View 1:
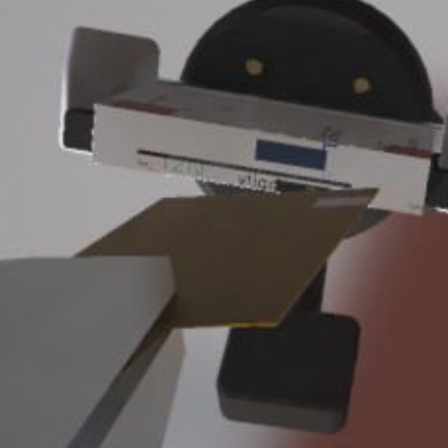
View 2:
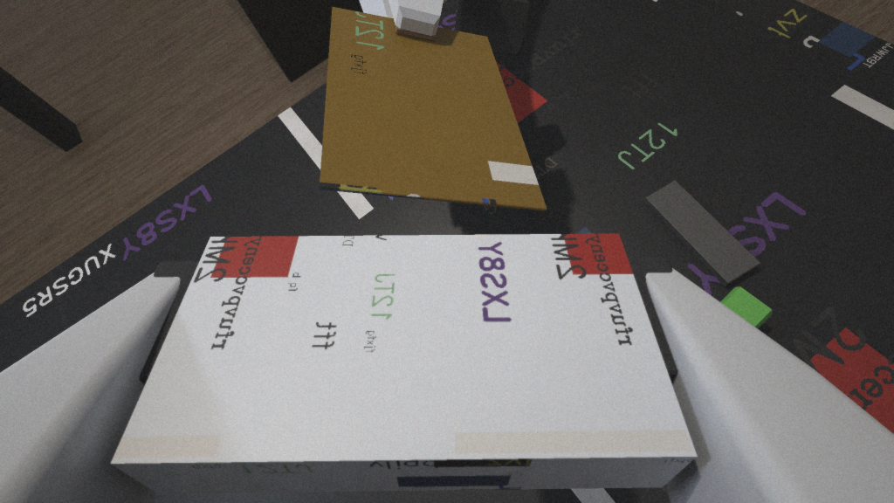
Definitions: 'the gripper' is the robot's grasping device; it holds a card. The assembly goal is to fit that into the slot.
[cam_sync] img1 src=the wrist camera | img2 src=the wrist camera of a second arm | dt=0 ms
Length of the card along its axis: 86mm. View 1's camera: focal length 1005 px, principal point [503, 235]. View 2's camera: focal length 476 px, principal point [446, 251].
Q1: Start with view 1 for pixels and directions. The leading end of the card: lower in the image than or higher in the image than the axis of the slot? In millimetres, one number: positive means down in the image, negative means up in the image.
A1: 4

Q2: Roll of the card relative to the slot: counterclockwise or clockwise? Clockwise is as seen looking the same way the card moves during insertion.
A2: Counterclockwise

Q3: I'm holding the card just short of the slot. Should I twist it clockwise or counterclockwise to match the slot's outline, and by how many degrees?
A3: Clockwise, 14 degrees.

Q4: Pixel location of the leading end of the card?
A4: [270, 194]

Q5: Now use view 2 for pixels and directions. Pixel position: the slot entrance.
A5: [398, 250]

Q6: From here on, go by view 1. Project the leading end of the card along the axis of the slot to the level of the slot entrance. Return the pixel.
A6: [279, 182]

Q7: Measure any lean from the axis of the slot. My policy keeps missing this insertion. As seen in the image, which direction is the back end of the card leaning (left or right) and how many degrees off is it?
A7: Left, 6 degrees

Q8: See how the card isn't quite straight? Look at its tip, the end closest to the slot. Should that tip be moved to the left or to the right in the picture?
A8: Left

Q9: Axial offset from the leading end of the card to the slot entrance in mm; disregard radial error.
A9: 14 mm

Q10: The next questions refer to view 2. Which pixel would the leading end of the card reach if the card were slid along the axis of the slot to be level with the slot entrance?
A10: [440, 243]

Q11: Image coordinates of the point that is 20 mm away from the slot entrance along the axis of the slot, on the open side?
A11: [402, 188]

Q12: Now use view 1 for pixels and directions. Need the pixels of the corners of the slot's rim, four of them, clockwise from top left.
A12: [141, 149], [347, 183], [346, 187], [141, 154]

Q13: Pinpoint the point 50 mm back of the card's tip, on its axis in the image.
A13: [195, 258]

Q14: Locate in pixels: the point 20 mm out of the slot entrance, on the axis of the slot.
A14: [227, 185]

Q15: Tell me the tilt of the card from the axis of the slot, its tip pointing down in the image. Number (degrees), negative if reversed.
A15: -2

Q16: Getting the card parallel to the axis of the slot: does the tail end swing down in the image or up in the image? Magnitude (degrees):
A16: Up, 2°

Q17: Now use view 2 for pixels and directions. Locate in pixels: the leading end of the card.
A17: [440, 200]

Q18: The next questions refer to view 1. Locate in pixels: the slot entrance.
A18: [245, 168]

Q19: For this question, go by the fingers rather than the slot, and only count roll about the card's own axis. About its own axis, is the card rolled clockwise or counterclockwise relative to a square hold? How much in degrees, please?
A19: Clockwise, 1°
